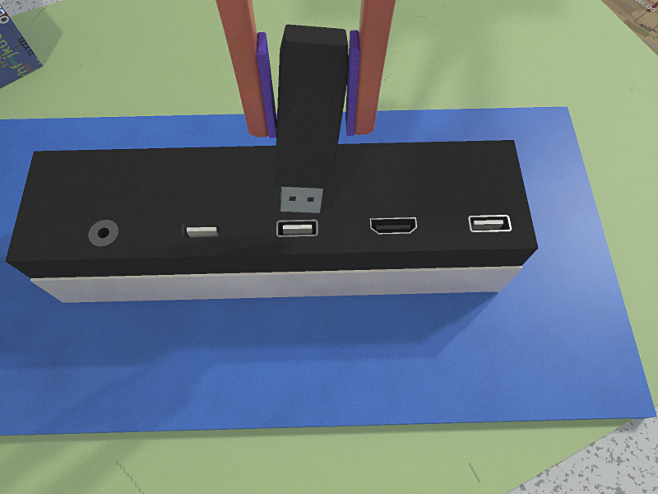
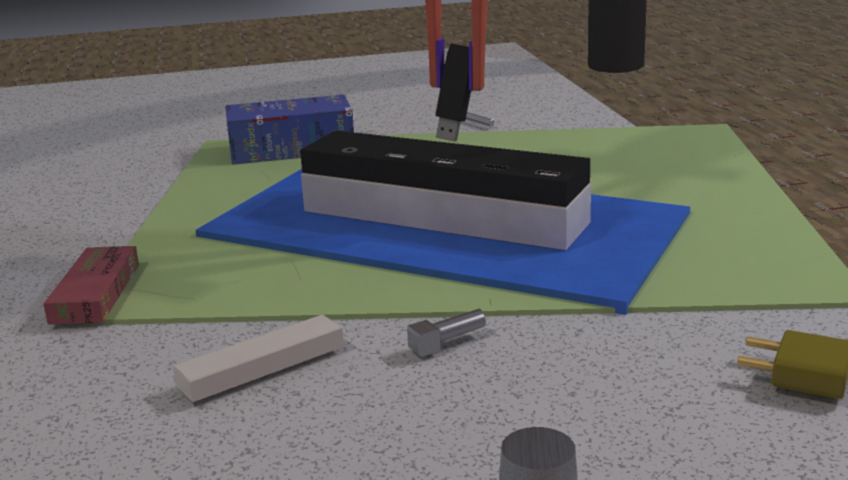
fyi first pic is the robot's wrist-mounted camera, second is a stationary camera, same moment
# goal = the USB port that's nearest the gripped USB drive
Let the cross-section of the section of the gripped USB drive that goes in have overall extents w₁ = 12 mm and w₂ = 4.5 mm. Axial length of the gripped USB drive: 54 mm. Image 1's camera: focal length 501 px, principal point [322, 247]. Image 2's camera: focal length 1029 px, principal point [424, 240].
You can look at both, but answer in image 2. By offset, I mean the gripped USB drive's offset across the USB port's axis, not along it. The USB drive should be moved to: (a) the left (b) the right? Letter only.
a
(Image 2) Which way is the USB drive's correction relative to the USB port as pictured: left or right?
Left
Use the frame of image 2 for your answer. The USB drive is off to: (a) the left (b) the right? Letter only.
b
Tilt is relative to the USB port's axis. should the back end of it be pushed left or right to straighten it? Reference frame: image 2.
left
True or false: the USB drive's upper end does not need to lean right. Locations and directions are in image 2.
true
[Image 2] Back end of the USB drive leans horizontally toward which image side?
Right
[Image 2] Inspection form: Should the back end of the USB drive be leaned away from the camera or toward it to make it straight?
The back end should be leaned 12° toward the camera.
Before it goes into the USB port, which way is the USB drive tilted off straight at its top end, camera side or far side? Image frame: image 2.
Far side
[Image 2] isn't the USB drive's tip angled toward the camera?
yes
